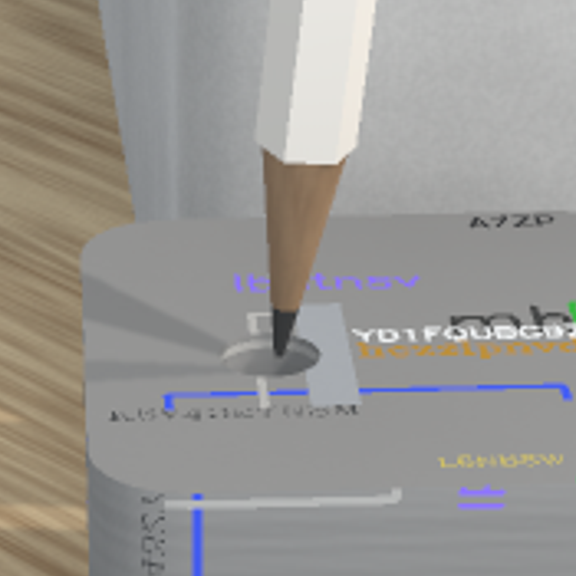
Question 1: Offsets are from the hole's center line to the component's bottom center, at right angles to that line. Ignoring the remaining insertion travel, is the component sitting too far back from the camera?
No.
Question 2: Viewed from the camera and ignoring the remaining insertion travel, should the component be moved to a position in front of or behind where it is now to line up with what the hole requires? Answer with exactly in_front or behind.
behind
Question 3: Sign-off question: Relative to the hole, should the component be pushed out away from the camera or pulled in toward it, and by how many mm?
Out away from the camera, 3.2 mm
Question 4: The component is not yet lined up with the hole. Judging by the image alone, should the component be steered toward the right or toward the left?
Toward the left
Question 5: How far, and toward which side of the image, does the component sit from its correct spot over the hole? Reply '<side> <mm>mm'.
right 0.9mm
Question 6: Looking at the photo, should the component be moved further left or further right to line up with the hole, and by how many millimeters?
Further left, 0.9 mm
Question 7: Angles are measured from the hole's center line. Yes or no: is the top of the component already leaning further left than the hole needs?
no
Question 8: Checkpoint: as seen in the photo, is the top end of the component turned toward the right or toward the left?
right
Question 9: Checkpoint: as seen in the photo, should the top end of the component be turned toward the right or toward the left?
left
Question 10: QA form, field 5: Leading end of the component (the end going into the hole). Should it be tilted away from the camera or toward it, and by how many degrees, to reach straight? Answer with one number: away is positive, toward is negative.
-4.6°
